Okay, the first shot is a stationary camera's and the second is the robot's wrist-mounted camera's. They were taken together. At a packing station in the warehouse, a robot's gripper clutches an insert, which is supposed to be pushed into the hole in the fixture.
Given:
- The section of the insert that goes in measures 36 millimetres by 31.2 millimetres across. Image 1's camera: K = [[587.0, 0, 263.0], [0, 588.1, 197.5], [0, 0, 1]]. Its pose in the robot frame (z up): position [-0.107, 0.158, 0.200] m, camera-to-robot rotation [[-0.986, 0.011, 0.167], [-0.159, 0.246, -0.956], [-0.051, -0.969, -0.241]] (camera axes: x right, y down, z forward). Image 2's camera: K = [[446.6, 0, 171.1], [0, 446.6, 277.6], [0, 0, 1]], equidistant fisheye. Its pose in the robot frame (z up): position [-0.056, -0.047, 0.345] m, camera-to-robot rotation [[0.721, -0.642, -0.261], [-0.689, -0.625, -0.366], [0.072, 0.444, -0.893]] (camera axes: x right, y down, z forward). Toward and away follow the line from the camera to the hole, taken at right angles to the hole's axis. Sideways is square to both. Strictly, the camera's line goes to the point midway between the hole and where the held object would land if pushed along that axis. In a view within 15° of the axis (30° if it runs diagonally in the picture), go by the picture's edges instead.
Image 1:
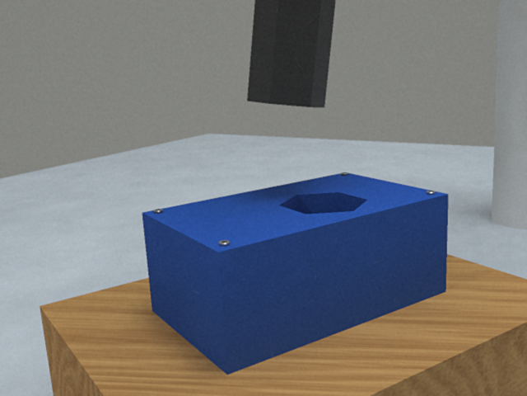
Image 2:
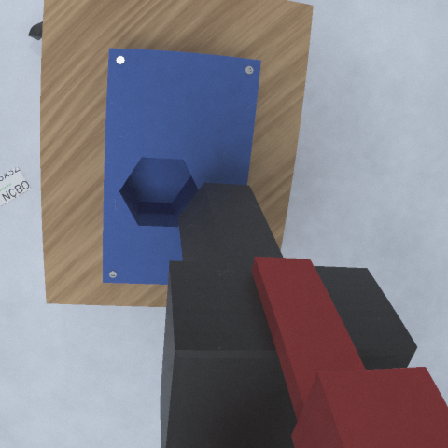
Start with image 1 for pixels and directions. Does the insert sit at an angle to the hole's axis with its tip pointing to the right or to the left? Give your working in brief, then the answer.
Tip at (286, 104)
30 mm back along its center line: (292, 37)
If it were straight, that would be at (283, 36)
The difference has a component of 8.8 px to the right
At about 2.23 px/mm, that's 8.8 / 2.23 = 3.9 mm
Its rear end leans asin(3.9 / 30) = 7° that way, so its tip points to the left
Answer: left
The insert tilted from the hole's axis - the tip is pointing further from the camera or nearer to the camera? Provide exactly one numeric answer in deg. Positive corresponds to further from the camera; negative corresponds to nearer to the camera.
-4
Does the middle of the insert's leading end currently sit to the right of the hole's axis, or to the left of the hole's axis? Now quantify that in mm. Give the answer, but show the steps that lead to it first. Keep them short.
Tip at (286, 104), hole at (323, 202)
Gap along the axis ≈ 42.6 mm
Pushed straight in, it lands at (289, 194)
Its miss has a component of 33.3 px to the left
Scale that way ≈ 2.17 px/mm
Offset = 33.3 / 2.17 = 15.3 mm
Answer: 15.3 mm left
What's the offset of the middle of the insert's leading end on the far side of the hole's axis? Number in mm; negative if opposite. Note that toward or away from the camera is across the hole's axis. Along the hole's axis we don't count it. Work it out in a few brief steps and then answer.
Image 1: tip at (286, 104), hole at (323, 202)
Image 2: tip at (222, 219), hole at (160, 193)
Let g be the gap along the axis, d the offset away from image 1's camera, and s the offset to the right in image 1
s ≈ -15.3 mm
In image 1 it looks 45.4 mm out along the axis: 0.97 g + 0.25 d + 0.01 s = 45.4
In image 2 it looks 14.8 mm out along the axis: 0.27 g + 0.74 d + 0.62 s = 14.8
Solving: g = 42.5 mm, d = 17.3 mm
Answer: +17.3
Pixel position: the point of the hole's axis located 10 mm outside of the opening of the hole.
(322, 180)
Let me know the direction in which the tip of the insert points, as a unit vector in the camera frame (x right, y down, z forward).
[-0.09, 0.98, 0.18]
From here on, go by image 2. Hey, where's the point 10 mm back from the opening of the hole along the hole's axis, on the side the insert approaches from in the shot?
(161, 198)
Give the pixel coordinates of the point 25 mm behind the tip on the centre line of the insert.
(231, 251)
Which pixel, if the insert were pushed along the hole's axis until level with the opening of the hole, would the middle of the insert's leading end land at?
(207, 191)
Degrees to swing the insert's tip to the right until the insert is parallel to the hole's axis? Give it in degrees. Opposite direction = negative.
-5
